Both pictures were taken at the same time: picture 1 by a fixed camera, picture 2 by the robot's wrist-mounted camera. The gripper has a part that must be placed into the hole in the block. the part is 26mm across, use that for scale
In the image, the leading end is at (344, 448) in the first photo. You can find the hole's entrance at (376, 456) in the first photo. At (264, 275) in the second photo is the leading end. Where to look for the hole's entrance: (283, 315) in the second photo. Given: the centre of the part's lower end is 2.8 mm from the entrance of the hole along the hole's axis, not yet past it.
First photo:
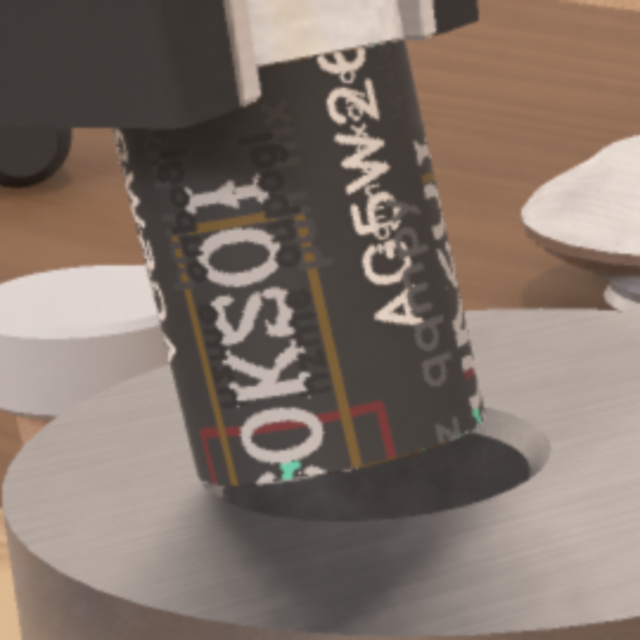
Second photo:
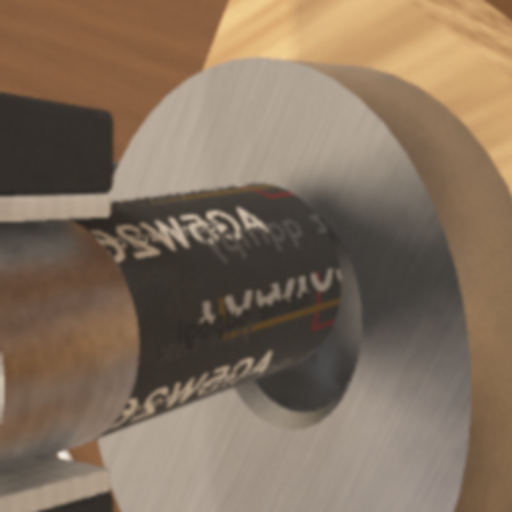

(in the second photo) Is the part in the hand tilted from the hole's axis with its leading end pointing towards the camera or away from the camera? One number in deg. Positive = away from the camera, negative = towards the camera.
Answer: 11

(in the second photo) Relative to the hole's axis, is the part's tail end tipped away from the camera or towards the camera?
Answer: towards

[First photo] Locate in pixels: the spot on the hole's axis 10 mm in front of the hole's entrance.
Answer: (367, 352)

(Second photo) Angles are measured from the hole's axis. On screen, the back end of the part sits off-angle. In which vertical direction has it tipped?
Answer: Down

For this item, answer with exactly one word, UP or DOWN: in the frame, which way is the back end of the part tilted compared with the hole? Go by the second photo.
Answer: DOWN

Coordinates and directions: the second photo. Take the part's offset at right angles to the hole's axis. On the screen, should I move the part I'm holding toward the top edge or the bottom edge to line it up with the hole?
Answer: bottom

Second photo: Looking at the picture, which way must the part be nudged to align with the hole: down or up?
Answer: Down

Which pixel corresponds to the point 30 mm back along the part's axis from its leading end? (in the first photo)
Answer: (266, 113)

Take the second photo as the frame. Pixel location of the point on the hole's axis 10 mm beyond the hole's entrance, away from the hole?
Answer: (220, 324)

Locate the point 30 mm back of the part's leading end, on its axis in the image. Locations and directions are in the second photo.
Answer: (80, 321)

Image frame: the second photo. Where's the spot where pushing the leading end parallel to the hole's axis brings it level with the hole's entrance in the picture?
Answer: (281, 273)

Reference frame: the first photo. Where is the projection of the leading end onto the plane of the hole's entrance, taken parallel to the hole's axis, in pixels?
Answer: (346, 478)
